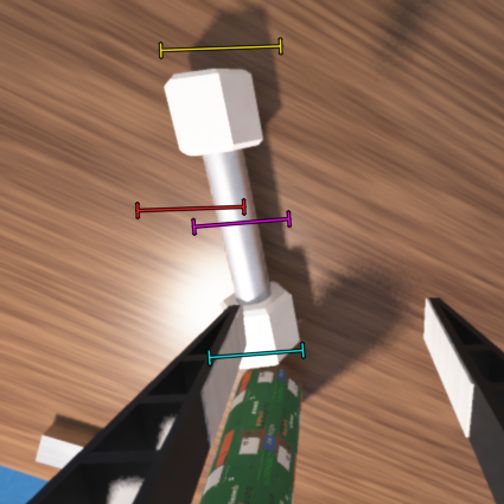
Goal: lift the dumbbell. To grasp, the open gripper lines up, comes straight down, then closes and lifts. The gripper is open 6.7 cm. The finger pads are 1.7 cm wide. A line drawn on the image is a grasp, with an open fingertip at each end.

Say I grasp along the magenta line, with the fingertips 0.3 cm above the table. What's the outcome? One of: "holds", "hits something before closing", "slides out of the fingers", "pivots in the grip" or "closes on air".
holds
